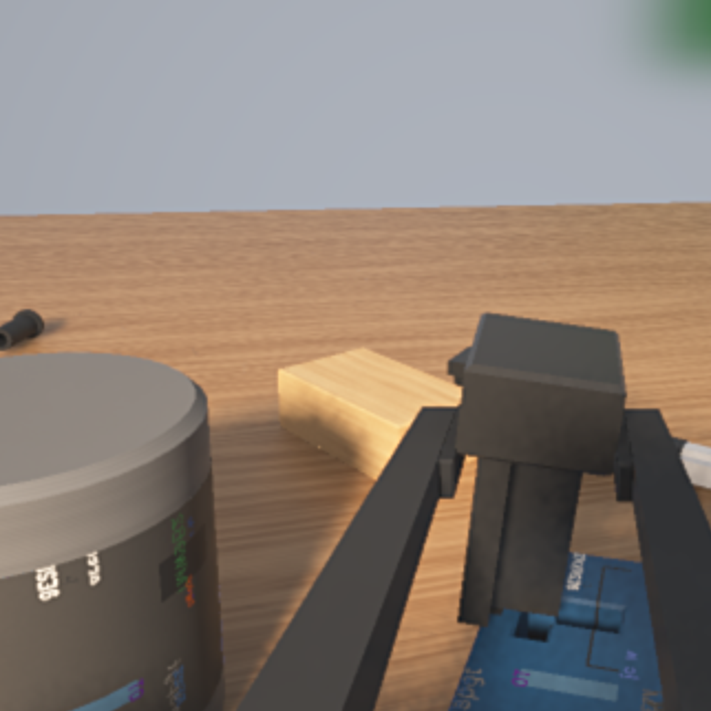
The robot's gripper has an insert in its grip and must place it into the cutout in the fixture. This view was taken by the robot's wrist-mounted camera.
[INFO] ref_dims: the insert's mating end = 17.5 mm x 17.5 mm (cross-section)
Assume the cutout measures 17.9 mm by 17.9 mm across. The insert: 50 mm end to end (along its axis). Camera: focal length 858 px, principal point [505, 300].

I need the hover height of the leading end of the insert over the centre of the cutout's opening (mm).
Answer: 1.1 mm
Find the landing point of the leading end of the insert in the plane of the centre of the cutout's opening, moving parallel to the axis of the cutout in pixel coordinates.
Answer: [510, 604]
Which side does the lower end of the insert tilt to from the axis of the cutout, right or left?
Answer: Left
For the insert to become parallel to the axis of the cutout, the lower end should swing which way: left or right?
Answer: Right
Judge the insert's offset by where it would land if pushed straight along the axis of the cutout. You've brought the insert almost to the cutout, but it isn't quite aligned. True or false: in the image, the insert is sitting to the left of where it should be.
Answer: True
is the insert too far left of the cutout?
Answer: yes
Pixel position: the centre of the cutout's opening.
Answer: [571, 611]
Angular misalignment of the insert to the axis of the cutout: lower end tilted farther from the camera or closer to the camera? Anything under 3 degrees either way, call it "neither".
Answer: Farther
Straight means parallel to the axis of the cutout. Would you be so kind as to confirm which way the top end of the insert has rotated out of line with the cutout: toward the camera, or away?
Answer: Toward
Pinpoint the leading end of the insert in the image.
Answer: [510, 598]
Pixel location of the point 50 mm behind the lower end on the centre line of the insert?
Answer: [548, 347]
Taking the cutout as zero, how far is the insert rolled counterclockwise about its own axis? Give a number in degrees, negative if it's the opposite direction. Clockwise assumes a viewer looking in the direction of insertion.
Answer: 7.5
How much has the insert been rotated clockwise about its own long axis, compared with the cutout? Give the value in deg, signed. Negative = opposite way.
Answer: -7.5
